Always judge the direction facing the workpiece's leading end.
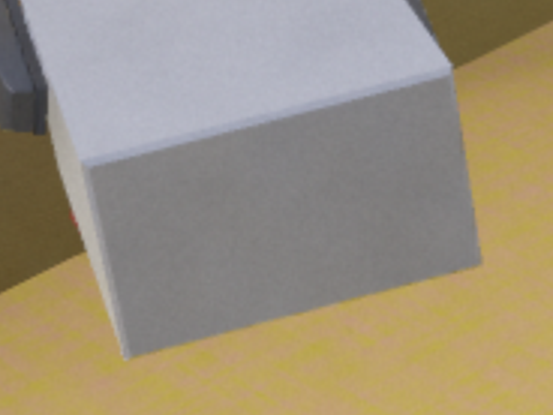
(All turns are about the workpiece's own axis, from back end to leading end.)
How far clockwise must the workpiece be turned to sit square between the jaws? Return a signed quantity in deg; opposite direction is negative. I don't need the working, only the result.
14.9
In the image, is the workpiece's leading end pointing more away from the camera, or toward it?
toward
